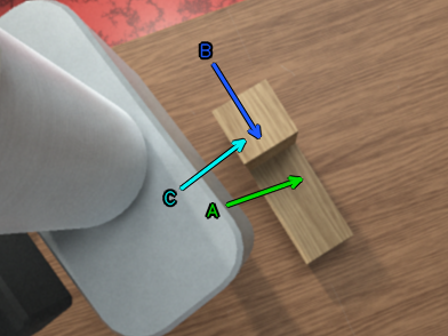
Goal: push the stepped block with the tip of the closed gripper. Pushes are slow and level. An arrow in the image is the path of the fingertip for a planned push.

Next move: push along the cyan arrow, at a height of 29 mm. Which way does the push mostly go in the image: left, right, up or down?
right

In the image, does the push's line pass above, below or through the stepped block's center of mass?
Above it

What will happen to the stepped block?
It slides, and turns clockwise by about 15° (seen from above).
